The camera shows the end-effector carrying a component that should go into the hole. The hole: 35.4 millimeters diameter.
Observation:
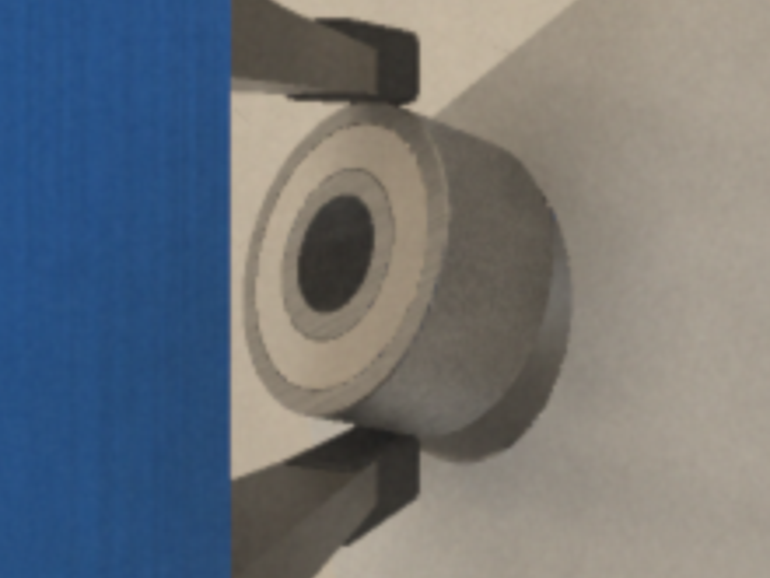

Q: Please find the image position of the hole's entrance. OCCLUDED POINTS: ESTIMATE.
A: (458, 304)
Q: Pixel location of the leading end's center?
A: (438, 282)
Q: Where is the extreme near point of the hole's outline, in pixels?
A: (567, 315)
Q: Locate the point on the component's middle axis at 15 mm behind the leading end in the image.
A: (339, 254)
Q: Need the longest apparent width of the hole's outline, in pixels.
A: 302 px
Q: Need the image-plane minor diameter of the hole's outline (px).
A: 198 px
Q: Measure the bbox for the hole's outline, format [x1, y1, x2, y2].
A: [368, 157, 568, 458]
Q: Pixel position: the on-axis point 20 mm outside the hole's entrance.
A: (319, 293)
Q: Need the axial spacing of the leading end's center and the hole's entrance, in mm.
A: 3.1 mm
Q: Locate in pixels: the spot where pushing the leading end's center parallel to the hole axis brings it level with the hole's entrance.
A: (458, 284)
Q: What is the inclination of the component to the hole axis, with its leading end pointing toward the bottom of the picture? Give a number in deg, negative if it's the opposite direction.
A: 8
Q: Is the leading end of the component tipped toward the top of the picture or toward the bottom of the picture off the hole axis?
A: down
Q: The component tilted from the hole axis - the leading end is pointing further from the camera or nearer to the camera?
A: further
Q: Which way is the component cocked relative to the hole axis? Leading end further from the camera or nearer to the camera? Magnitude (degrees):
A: further, 2°
